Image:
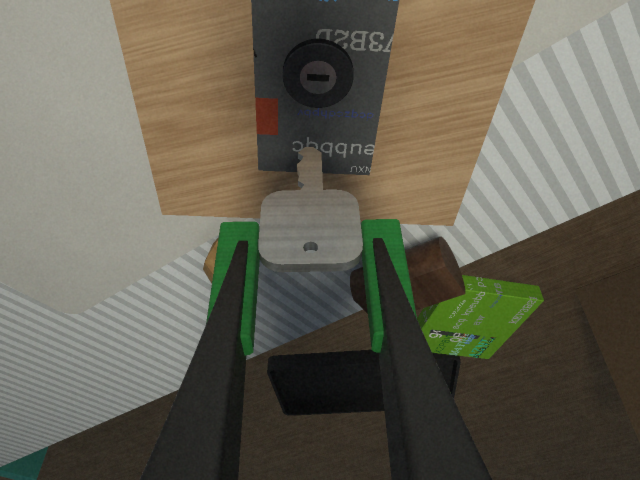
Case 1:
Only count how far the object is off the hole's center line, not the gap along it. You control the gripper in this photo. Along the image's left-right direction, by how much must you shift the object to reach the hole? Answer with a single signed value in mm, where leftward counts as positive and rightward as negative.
-3 mm
